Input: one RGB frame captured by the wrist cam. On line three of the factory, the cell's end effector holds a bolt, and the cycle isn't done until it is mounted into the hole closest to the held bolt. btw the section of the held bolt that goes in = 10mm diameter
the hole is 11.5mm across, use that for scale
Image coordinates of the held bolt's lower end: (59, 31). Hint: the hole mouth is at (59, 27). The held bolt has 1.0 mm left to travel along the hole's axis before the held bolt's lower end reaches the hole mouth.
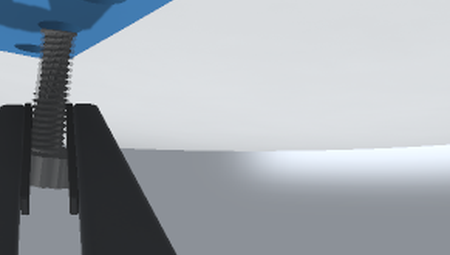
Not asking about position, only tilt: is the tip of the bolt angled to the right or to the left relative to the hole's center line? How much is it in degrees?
left, 1°

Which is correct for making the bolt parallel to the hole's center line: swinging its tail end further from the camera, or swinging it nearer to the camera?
nearer

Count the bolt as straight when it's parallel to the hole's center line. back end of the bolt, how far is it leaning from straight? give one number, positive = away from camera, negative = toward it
+11°

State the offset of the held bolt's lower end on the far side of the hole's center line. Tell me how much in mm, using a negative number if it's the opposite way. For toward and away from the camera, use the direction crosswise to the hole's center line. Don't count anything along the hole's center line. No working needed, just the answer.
0

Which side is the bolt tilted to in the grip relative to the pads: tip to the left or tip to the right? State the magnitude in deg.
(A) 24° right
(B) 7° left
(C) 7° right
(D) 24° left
C

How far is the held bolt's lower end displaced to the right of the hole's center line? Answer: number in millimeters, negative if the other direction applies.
0
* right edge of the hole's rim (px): (81, 30)
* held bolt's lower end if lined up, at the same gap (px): (59, 31)
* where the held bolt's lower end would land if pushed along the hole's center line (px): (59, 27)
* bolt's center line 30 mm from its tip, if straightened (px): (42, 147)
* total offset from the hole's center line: 0 mm
